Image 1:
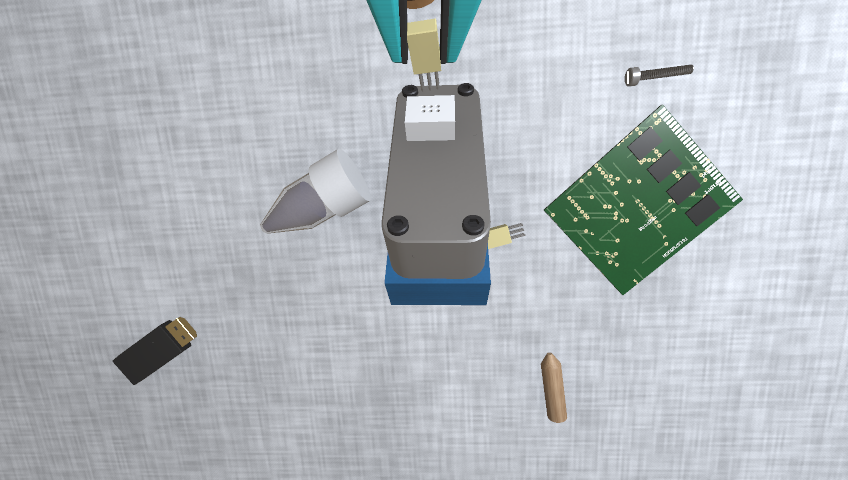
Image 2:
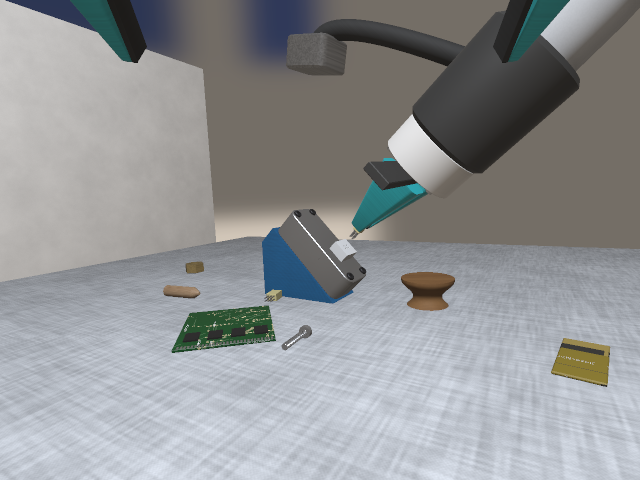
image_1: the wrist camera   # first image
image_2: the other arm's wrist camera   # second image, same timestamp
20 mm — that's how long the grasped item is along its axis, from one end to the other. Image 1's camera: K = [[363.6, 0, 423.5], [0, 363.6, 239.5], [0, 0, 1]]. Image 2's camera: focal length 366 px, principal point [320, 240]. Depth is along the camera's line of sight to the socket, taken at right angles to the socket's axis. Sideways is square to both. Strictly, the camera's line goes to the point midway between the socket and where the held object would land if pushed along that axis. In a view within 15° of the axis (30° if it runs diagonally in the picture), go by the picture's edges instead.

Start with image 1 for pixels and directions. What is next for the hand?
Swing the grasped item's tail end 5° to the right and 5° away from the viewer, pivoting on its tip. Move the grasped item 1.9 mm away from the viewer. Then slide it straight in.
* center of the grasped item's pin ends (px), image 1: [430, 86]
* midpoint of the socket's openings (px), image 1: [430, 108]
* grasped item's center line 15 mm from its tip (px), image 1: [423, 43]
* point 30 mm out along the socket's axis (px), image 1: [425, 18]
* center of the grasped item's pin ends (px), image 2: [352, 237]
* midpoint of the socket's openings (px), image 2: [346, 246]
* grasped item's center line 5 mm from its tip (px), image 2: [355, 232]
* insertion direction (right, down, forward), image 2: [-0.58, 0.66, 0.47]
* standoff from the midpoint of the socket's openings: 9.7 mm
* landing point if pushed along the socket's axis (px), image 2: [344, 245]
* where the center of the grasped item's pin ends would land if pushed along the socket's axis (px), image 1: [431, 111]
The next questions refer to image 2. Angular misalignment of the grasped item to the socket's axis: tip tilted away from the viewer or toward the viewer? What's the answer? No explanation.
toward
